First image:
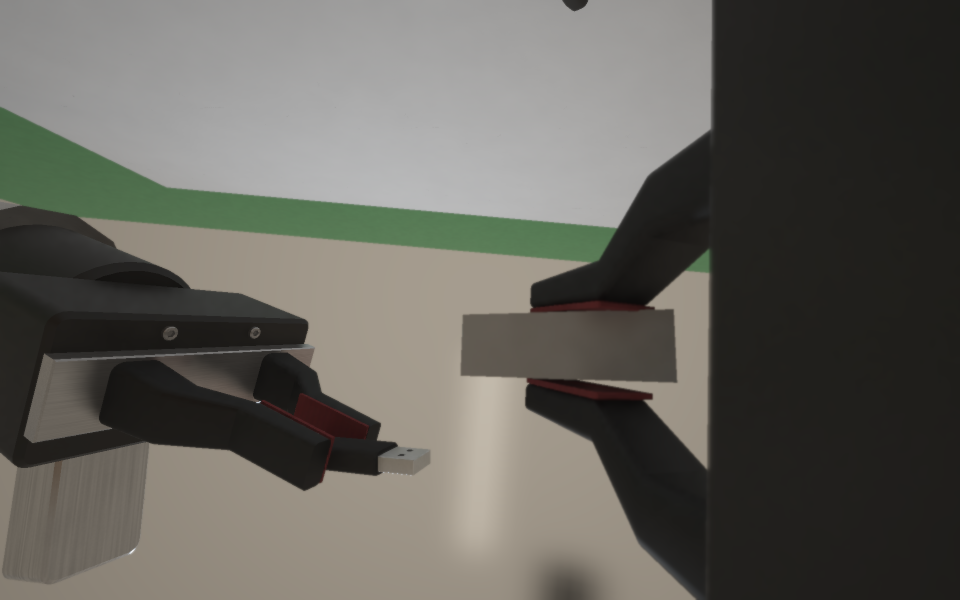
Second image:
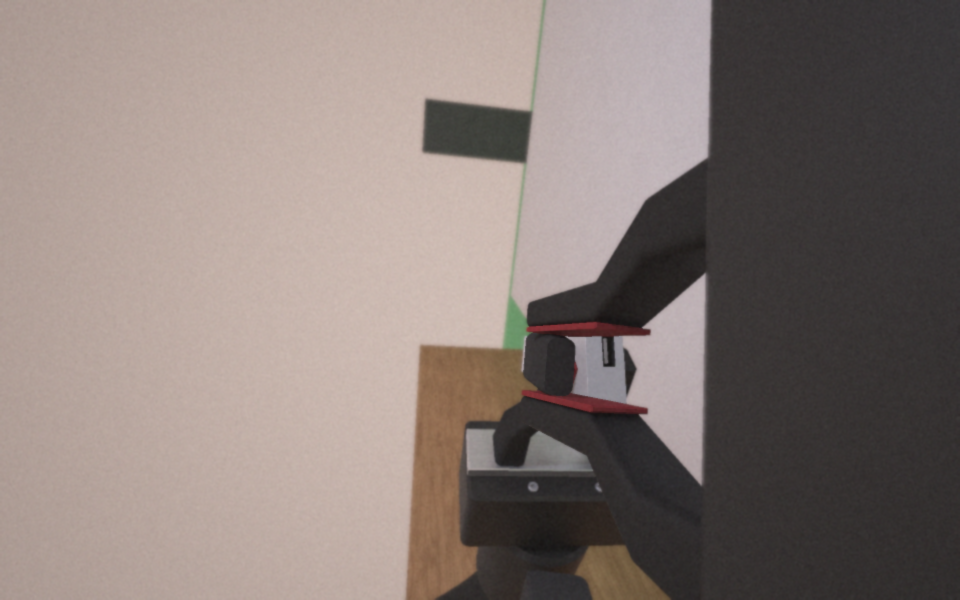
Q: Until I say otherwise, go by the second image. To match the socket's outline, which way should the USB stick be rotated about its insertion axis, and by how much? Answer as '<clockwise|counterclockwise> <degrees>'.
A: counterclockwise 6

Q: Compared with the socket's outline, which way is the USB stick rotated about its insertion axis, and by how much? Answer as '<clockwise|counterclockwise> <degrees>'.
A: clockwise 6

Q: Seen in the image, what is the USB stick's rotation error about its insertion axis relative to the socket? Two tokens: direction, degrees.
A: clockwise 6

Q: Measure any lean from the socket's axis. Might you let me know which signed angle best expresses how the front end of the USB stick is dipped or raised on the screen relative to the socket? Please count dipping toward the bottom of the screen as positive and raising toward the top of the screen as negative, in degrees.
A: -4°

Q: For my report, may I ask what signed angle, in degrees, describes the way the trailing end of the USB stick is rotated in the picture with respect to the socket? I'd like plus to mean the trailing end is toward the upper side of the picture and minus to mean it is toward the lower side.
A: -4°

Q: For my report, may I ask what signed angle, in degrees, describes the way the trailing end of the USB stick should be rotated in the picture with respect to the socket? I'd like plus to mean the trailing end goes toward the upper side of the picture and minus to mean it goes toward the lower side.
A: +4°

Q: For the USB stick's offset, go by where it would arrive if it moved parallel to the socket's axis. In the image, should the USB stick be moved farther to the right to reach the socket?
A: Yes

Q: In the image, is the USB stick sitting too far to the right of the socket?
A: No

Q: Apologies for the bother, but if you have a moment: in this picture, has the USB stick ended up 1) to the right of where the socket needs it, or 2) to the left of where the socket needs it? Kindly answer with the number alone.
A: 2

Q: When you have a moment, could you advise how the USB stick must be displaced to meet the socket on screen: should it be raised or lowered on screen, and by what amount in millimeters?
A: Raised, 1.4 mm

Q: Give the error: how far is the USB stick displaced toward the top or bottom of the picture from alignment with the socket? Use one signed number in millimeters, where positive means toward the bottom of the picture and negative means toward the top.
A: +1.4 mm

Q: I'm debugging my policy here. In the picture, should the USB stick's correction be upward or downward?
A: Upward
